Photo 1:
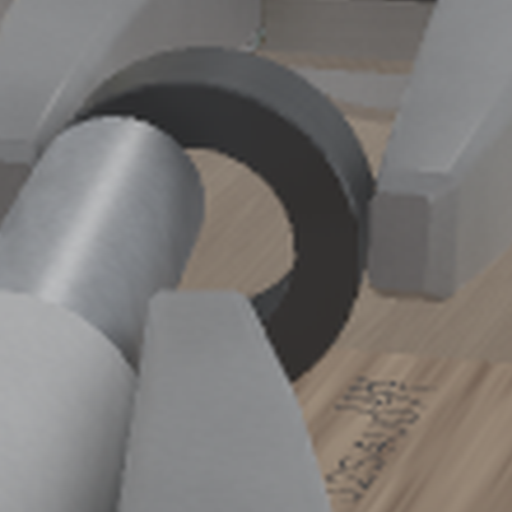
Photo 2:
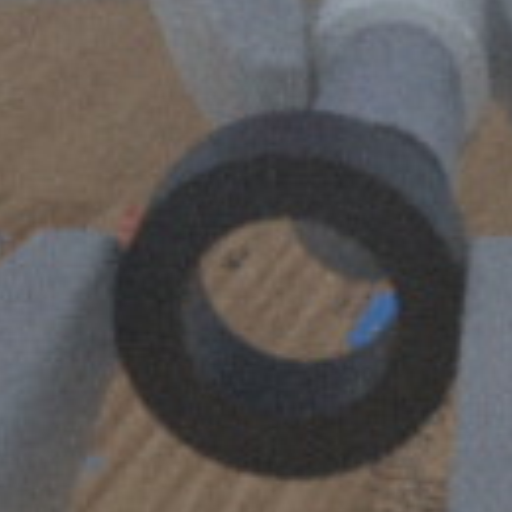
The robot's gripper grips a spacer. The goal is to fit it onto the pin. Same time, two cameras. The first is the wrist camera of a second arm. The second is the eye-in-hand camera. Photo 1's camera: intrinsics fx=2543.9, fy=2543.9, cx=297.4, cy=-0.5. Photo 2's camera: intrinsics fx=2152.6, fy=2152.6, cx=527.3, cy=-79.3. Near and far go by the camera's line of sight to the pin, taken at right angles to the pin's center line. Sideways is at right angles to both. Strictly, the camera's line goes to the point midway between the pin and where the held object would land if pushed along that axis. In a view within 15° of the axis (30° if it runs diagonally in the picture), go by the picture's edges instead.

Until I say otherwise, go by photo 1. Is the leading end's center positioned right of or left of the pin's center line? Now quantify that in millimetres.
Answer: Right, 7.0 mm

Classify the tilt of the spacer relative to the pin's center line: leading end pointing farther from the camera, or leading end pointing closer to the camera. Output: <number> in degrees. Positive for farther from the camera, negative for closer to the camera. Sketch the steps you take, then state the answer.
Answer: Leading end at (189, 248)
10 mm back along its center line: (211, 208)
If it were straight, that would be at (209, 200)
The difference has a component of 6.6 px farther from the camera
At about 10.48 px/mm, that's 6.6 / 10.48 = 0.6 mm
Its tail end leans asin(0.6 / 10) = 3° that way, so its leading end points closer to the camera
Answer: -3

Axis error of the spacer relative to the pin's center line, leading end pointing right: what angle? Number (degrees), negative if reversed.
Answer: -2

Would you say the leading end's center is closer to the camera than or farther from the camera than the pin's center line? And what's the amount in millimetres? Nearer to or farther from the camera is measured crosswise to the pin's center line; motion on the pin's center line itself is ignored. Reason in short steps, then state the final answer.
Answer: Photo 1: leading end at (189, 248), pin at (119, 198)
Photo 2: leading end at (303, 266), pin at (369, 202)
Let g be the gap along the axis, d the offset away from photo 1's camera, and s the offset to the right in photo 1
s ≈ 7.0 mm
In photo 1 it looks -1.1 mm out along the axis: 0.44 g - 0.9 d + 0.03 s = -1.1
In photo 2 it looks 6.4 mm out along the axis: 0.32 g + 0.79 d + 0.52 s = 6.4
Solving: g = 2.3 mm, d = 2.6 mm
Answer: Farther, 2.6 mm
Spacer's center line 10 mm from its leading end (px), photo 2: (290, 317)
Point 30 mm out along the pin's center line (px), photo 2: (343, 331)
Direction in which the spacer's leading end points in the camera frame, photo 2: [0.01, -0.26, 0.97]
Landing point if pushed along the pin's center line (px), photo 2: (306, 257)
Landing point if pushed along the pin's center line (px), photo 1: (185, 259)
